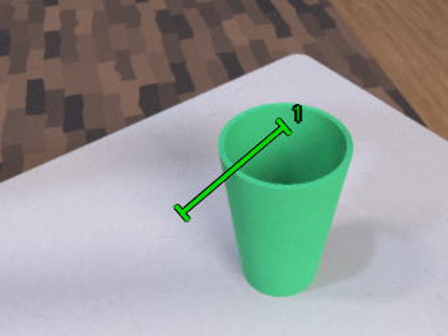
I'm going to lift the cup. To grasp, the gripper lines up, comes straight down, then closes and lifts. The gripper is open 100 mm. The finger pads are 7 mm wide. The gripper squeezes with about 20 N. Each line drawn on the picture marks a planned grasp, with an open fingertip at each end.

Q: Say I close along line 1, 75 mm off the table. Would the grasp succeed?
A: No
